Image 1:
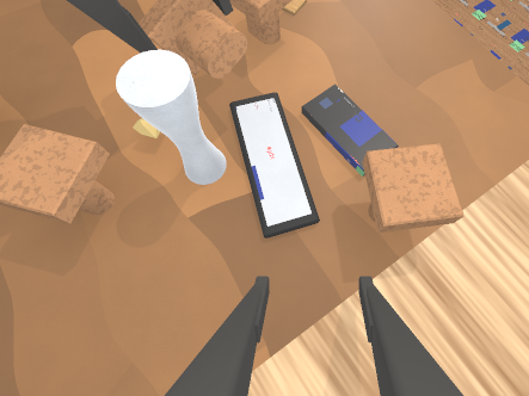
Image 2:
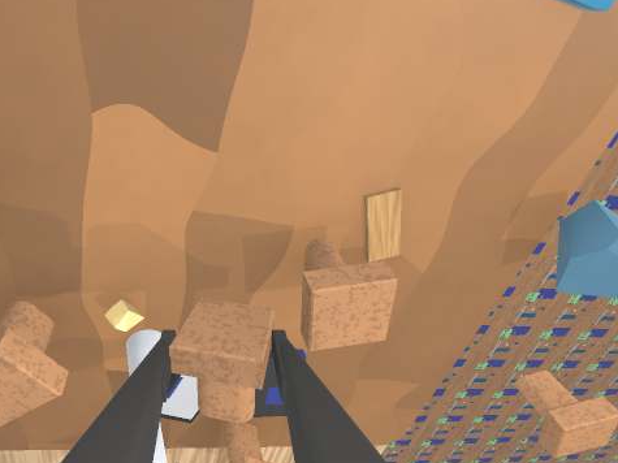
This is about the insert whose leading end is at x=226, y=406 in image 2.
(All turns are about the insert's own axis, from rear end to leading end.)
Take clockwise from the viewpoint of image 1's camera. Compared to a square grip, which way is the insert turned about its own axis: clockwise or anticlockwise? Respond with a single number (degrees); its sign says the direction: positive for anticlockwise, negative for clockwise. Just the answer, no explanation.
14
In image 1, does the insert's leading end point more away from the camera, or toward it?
toward
